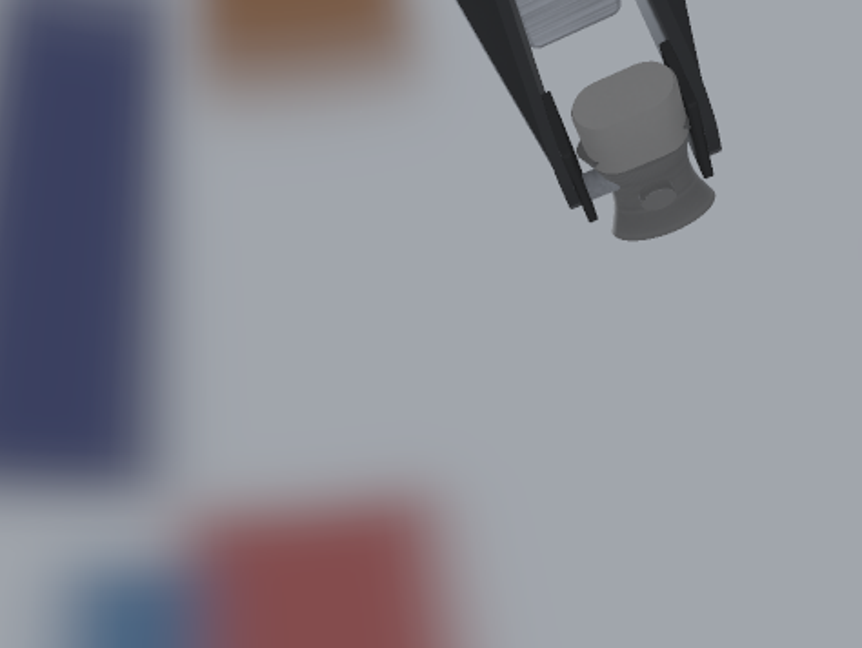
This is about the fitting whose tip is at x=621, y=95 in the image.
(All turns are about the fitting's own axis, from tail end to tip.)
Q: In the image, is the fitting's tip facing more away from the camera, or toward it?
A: Toward
